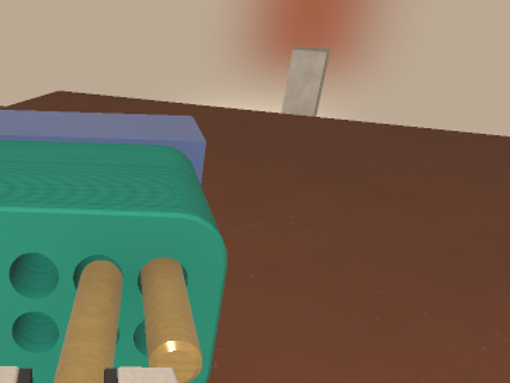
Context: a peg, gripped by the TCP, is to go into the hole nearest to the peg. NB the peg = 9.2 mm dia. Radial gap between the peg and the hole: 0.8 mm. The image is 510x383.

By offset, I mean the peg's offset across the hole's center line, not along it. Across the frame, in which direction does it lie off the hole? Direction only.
right
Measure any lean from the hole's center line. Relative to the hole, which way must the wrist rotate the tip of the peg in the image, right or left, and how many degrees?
Left, 3 degrees
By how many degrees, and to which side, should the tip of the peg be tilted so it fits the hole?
3° to the left
